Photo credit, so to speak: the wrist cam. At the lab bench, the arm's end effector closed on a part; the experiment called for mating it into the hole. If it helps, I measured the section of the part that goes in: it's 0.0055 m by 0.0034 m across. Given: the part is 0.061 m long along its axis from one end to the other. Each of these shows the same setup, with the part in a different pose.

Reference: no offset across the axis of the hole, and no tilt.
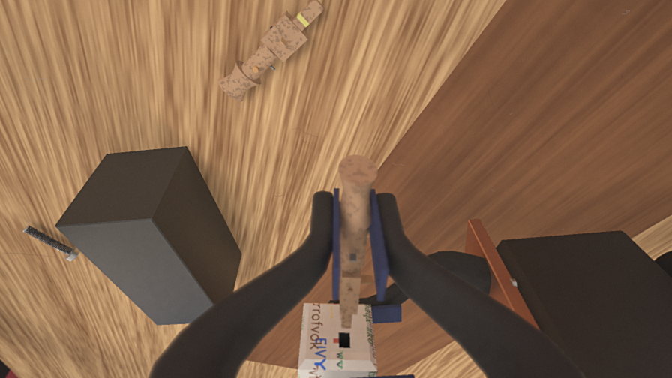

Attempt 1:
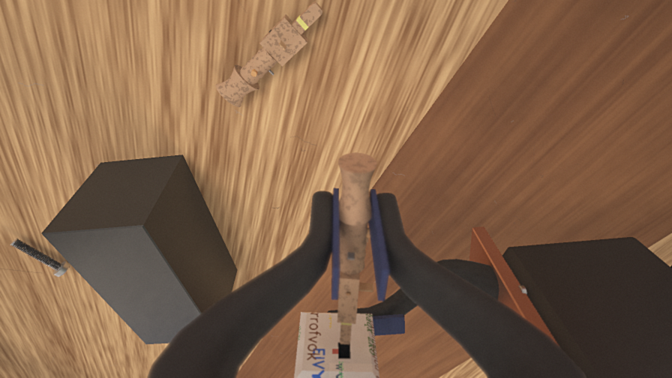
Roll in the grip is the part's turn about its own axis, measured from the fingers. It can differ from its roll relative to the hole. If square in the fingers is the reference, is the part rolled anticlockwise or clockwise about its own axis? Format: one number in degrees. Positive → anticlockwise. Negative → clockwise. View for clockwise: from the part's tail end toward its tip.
-4
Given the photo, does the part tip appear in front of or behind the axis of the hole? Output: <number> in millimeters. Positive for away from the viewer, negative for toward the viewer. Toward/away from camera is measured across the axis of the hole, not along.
0.1
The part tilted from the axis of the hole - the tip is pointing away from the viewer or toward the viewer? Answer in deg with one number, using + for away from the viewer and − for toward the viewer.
-5
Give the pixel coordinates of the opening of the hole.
[344, 350]
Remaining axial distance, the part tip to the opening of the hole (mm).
5.7 mm

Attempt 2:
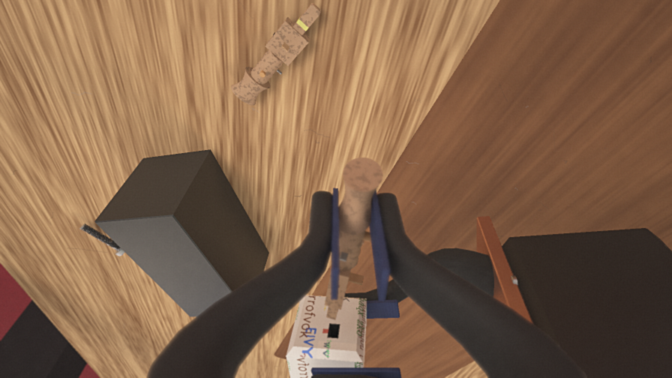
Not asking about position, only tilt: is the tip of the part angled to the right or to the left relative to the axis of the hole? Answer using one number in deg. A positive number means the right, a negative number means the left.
-10
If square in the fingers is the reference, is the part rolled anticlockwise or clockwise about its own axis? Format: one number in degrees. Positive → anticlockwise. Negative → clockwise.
-13
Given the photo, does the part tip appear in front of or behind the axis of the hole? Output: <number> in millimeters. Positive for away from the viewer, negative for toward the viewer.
-0.1
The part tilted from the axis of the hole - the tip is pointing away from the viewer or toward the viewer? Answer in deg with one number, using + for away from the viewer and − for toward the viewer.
6
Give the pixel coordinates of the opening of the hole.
[333, 330]
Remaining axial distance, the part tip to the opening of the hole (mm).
9.7 mm

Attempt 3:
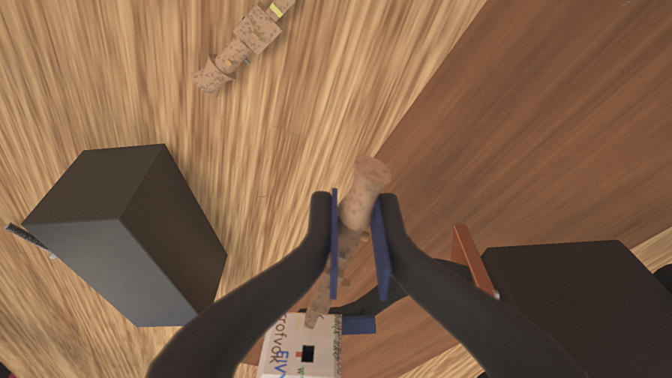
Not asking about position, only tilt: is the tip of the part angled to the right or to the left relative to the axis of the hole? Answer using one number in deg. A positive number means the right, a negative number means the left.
-16
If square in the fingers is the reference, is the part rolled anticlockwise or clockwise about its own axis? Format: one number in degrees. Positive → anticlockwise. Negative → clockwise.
-3
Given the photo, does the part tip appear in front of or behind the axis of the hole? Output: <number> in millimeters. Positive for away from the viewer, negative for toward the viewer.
6.6
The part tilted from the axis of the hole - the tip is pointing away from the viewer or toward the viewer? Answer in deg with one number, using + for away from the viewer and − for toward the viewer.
-1
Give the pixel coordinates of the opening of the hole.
[307, 353]
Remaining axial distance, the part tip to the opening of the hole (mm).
7.2 mm

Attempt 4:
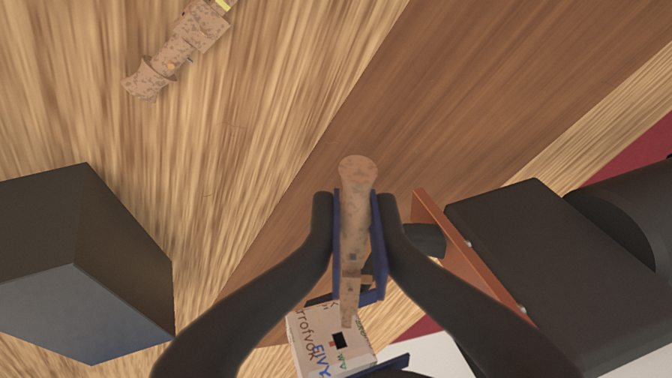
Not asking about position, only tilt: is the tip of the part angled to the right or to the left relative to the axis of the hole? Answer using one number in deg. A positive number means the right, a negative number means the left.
2
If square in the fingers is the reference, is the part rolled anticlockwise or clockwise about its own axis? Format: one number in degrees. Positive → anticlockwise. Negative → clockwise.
0
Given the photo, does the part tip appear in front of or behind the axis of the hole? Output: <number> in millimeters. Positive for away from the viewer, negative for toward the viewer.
0.7
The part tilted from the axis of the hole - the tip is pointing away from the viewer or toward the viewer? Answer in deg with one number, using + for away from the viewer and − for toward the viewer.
-6
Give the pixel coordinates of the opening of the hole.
[339, 340]
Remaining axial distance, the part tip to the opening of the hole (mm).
11.1 mm

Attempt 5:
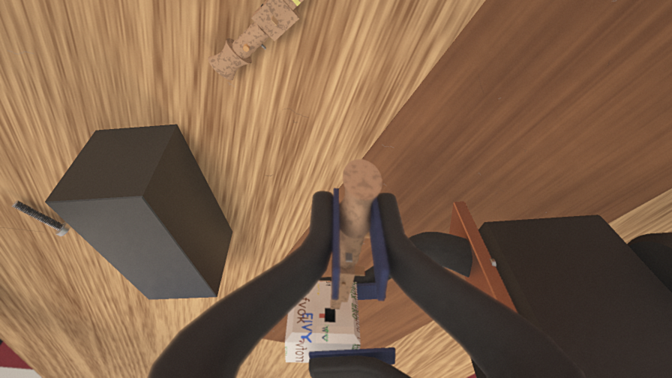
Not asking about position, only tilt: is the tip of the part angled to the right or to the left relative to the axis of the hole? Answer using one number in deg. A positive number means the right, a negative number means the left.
-4
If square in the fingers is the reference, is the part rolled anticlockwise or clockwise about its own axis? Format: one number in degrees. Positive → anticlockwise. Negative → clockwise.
0
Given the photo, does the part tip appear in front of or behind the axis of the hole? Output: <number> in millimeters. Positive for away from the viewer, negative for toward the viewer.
0.0
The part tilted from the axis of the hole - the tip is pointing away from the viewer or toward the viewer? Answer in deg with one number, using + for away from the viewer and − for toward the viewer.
6
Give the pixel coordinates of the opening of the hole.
[330, 315]
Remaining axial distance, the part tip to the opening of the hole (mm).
7.2 mm

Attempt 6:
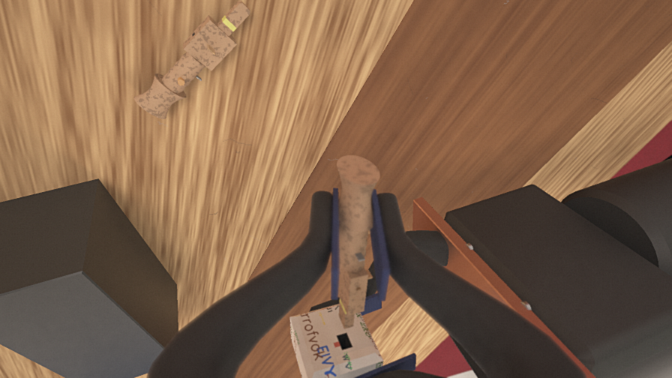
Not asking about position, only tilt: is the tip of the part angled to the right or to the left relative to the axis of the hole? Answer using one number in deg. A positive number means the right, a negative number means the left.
0
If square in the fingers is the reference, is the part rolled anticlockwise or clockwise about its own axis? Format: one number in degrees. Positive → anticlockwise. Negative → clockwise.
19
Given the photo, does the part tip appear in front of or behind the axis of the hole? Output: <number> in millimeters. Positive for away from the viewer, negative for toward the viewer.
-0.1
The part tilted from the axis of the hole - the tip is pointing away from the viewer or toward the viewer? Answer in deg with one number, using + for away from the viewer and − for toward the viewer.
0
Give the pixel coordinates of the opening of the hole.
[344, 341]
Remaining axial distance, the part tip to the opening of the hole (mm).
10.5 mm

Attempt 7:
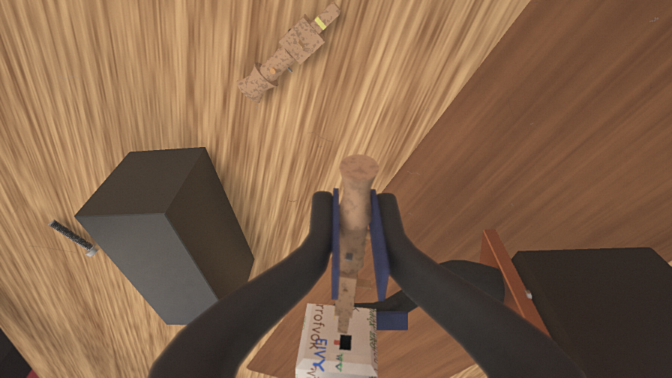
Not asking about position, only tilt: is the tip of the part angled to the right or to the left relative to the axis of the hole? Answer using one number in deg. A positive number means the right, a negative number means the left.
-1
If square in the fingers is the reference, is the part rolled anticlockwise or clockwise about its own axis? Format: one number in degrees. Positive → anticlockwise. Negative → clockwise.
-9
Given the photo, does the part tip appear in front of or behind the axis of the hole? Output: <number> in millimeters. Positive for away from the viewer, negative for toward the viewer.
0.4
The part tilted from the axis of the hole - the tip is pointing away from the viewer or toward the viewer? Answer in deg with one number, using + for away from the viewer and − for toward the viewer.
0
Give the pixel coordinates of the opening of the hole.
[345, 342]
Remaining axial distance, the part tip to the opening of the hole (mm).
6.7 mm
